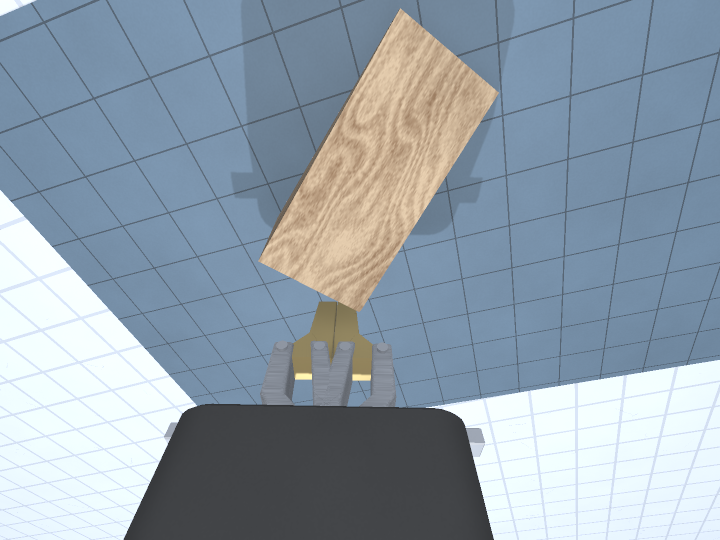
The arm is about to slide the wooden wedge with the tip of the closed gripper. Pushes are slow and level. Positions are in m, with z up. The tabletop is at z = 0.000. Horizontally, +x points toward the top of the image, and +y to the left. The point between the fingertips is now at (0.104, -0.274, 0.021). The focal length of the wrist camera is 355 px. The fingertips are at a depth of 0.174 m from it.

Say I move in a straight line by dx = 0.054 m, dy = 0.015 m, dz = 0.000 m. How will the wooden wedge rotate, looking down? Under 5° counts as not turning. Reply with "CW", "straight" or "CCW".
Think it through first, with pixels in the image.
The push goes from (337, 312) to (294, 210).
In the image, it goes mostly up.
The center of mass is at (358, 197). Projected to the push's height, it's at (357, 206).
The push's line passes left of the center of mass.
Pushing up, left of the center of mass, turns it clockwise.
Answer: CW

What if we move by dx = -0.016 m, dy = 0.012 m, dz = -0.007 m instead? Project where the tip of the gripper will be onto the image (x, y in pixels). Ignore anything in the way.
(317, 326)

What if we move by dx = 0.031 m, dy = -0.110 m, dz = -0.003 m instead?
(584, 258)

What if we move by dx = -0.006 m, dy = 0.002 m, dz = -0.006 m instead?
(334, 313)
